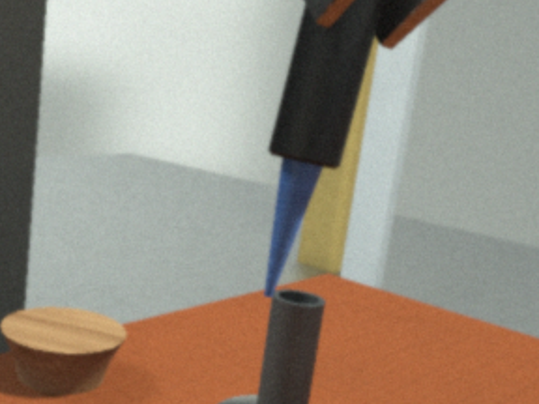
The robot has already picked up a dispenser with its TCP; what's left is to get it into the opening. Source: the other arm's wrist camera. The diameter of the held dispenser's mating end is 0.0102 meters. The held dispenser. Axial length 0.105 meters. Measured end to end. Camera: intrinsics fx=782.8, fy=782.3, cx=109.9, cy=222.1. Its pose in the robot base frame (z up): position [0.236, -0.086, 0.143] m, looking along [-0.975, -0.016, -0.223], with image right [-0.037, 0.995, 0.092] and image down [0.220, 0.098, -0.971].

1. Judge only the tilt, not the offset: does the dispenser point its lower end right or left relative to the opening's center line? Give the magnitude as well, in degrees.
left, 5.9°
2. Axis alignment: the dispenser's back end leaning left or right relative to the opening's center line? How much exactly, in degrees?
right, 5.9°
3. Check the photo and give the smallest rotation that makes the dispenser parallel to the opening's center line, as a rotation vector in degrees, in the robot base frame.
[7, 5, 0]
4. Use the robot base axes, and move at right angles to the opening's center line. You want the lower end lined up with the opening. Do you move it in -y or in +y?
+y
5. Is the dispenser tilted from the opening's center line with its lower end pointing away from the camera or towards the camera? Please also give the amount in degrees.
towards, 6.4°
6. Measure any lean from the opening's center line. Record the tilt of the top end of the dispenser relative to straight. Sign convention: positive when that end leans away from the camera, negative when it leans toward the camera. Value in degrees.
6.4°
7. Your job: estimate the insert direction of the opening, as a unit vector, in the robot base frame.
[0.00, 0.00, -1.00]
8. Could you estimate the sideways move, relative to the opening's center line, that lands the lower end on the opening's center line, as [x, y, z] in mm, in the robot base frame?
[-25.9, 13.9, 0.0]
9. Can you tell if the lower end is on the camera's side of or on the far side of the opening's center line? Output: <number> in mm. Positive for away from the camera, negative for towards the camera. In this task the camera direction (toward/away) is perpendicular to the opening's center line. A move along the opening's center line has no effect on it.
-28.3
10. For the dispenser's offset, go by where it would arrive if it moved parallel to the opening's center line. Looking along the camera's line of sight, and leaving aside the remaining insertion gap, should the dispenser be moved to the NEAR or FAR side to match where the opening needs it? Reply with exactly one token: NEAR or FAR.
FAR
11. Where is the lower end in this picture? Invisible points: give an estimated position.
(267, 296)
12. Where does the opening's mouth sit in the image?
(298, 297)
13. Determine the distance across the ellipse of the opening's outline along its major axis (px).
41 px
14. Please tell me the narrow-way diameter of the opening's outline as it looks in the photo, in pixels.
11 px
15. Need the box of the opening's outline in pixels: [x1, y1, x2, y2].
[278, 291, 319, 304]
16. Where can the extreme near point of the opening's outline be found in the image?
(298, 303)
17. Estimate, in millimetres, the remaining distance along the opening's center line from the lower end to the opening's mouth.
7.4 mm
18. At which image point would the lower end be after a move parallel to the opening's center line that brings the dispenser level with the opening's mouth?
(263, 324)
